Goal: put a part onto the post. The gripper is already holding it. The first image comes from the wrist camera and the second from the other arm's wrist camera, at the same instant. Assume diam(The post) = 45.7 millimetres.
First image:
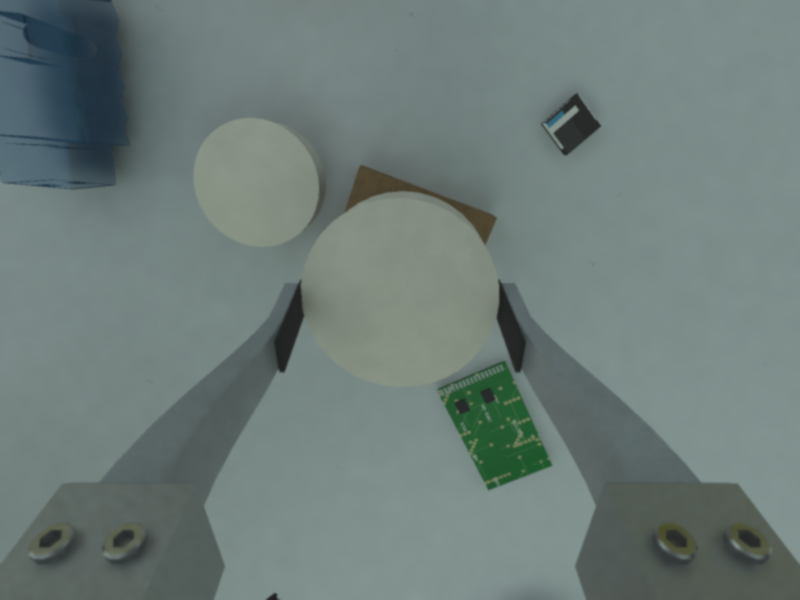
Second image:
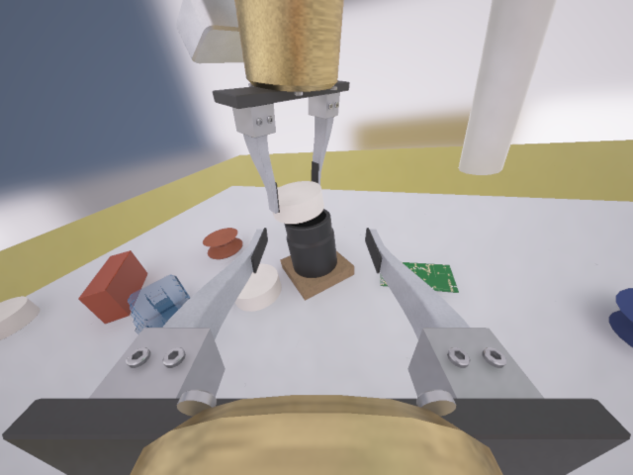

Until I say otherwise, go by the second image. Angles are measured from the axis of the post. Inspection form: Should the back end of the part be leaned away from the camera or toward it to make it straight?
The back end should be leaned 3° away from the camera.
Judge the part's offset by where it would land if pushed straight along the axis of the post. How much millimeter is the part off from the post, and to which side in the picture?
6.4 mm to the left
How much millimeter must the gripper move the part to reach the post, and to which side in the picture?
6.4 mm to the right
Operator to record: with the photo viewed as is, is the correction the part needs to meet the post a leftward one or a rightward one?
Rightward
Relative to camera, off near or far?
Far
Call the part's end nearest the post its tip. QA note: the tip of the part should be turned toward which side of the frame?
Left
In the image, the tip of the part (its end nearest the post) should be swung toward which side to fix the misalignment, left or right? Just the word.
left
